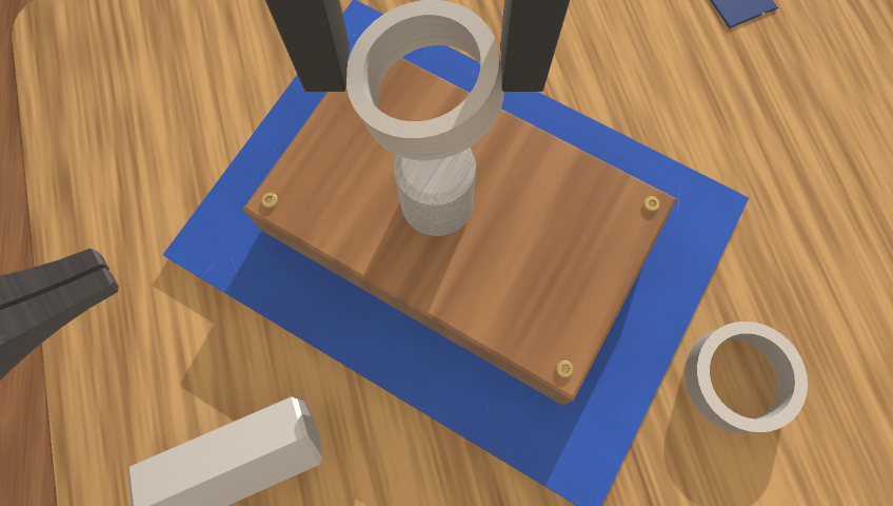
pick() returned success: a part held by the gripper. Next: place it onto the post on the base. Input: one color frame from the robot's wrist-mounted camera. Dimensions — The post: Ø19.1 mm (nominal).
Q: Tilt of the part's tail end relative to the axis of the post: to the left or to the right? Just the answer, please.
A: Left
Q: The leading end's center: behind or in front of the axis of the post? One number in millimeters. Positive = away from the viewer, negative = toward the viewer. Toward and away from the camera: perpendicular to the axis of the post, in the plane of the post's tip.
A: +5.1
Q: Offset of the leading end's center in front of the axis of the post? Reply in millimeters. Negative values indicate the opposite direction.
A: -5.1
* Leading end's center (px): (432, 94)
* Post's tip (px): (434, 163)
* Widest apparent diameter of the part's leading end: 146 px
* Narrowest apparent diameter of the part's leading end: 125 px
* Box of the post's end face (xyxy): [401, 133, 467, 193]
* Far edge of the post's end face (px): (432, 133)
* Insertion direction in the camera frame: [0.00, 0.30, 0.95]
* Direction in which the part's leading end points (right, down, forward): [0.18, 0.29, 0.94]
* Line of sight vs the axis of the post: 25 degrees
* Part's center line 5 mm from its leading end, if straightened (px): (431, 80)
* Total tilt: 10 degrees
